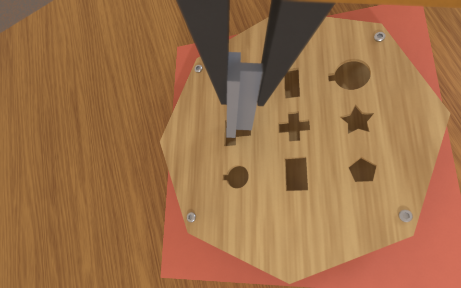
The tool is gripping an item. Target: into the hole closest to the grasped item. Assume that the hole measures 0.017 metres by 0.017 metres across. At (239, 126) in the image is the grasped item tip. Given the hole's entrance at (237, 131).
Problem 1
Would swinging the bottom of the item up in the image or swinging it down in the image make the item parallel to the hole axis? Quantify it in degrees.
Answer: up, 6°

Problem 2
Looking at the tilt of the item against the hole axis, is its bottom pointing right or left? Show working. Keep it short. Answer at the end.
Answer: Bottom at (239, 126)
50 mm back along its center line: (244, 77)
If it were straight, that would be at (205, 90)
The difference has a component of 36.5 px right
At about 2.12 px/mm, that's 36.5 / 2.12 = 17.2 mm
Its top leans asin(17.2 / 50) = 20° that way, so its bottom points left
Answer: left

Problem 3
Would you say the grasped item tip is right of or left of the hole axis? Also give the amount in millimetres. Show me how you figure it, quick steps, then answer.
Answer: Bottom at (239, 126), hole at (237, 131)
Gap along the axis ≈ 4.7 mm
Pushed straight in, it lands at (241, 129)
Its miss has a component of 4.2 px right
Scale that way ≈ 1.57 px/mm
Offset = 4.2 / 1.57 = 2.7 mm
Answer: right, 2.7 mm

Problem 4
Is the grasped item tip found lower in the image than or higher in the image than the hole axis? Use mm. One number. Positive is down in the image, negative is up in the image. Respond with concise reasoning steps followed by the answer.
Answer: Bottom at (239, 126), hole at (237, 131)
Gap along the axis ≈ 4.7 mm
Pushed straight in, it lands at (241, 129)
Its miss has a component of 2.3 px up in the image
Scale that way ≈ 1.54 px/mm
Offset = 2.3 / 1.54 = 1.5 mm
Answer: -1.5
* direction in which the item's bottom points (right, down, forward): [-0.02, 0.38, 0.93]
